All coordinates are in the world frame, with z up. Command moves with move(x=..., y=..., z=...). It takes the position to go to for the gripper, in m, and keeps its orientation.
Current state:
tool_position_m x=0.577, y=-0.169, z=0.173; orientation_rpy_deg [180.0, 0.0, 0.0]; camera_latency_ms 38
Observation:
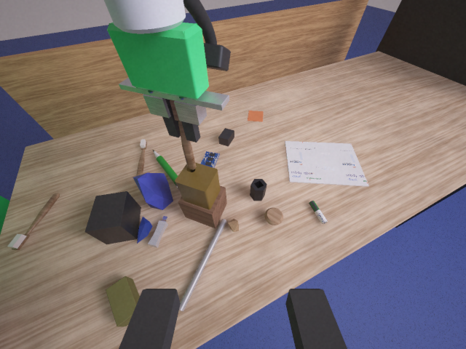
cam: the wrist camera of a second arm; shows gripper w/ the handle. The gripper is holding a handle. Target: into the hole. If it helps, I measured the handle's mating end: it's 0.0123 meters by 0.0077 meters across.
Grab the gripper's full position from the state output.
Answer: x=0.577, y=-0.169, z=0.173
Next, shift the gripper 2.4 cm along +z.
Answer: move(x=0.577, y=-0.169, z=0.197)
